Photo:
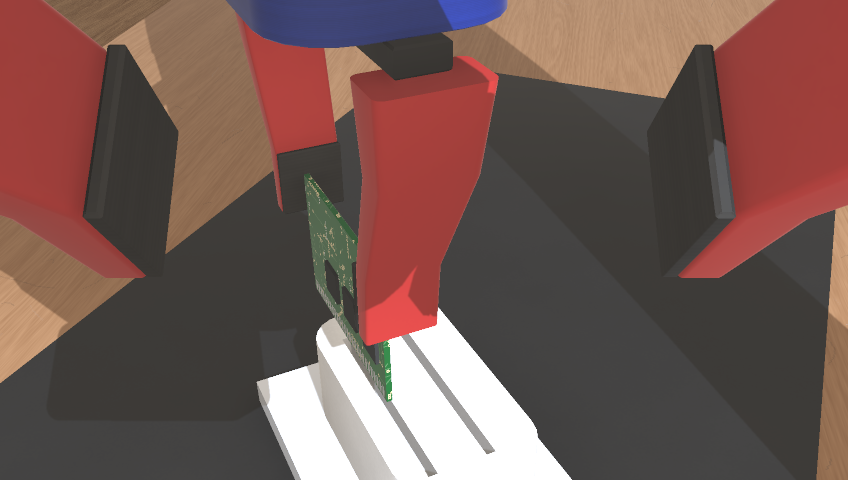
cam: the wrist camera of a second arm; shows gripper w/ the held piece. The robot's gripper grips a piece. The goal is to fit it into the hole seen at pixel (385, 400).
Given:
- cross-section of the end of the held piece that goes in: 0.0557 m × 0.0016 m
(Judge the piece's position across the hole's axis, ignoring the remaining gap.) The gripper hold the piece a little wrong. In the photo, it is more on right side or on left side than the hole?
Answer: Left side
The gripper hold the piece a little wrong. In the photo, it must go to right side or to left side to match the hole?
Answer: Right side
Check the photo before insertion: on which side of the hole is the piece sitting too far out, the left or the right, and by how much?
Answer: The left, 8.3 mm
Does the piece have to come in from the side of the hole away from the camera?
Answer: Yes
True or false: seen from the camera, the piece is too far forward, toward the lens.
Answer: False
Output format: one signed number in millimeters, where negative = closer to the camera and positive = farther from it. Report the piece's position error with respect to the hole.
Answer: 20.2
